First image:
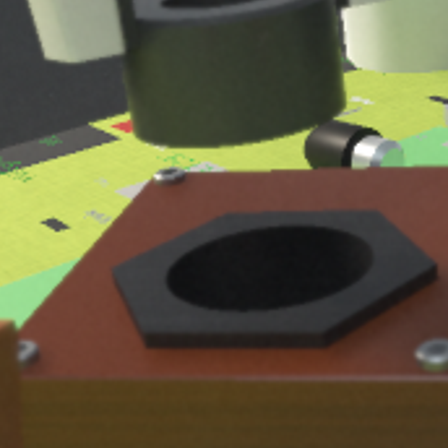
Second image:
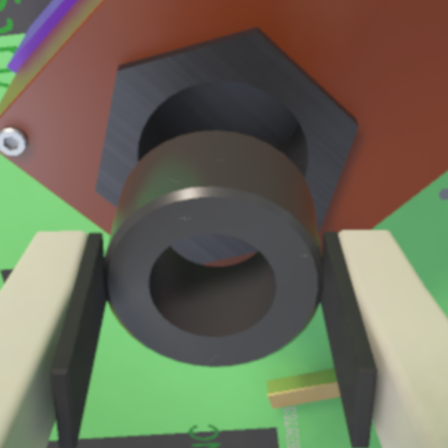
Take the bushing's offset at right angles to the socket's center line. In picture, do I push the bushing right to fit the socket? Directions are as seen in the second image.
Yes
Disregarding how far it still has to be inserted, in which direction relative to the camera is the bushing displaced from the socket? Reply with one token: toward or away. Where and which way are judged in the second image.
toward
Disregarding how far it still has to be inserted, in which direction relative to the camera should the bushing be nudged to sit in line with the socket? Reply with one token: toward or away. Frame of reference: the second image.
away
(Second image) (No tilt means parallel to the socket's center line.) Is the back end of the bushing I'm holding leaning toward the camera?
Yes.
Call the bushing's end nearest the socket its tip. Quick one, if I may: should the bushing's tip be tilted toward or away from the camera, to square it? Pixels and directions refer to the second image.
Toward
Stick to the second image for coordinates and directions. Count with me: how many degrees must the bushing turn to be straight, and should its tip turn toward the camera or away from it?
2 degrees, toward the camera.
